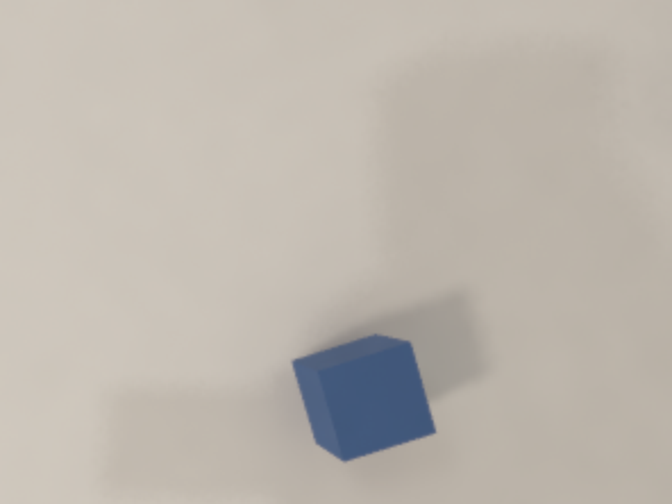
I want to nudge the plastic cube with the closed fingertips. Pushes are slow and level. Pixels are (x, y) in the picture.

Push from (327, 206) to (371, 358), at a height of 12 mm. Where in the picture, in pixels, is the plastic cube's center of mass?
(360, 395)

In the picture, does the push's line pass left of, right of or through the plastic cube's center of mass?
Right of it

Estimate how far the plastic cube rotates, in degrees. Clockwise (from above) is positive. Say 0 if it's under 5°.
18
